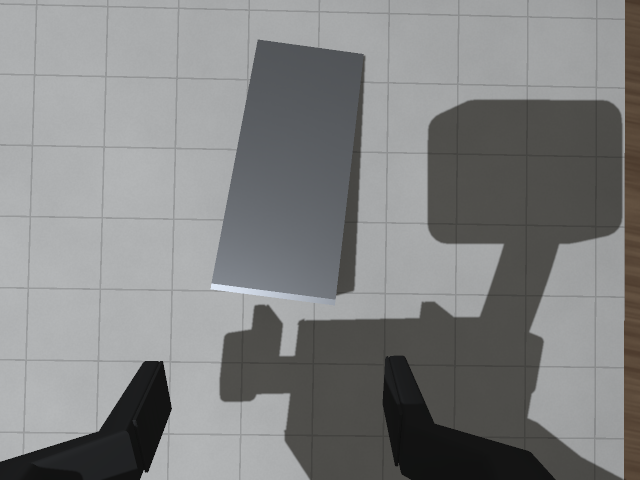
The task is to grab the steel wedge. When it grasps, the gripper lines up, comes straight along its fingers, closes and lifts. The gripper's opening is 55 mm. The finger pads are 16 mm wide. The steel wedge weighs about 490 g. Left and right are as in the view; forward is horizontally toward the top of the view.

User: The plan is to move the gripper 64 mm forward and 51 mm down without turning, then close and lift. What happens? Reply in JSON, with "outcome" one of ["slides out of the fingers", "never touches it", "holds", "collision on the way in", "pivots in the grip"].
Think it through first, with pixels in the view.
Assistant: Open fingertips: [213, 168] and [361, 166]
Their height above the table: 14 mm
Way in: clear.
The fingers overlap it by 10 mm from their tips.
Width at the pads: 44 mm
Once gripped, the pads press on it about 10° from head-on.
Weight: about 490 g
Center of mass: [289, 198]
The pads can hold that.
Answer: {"outcome": "holds"}
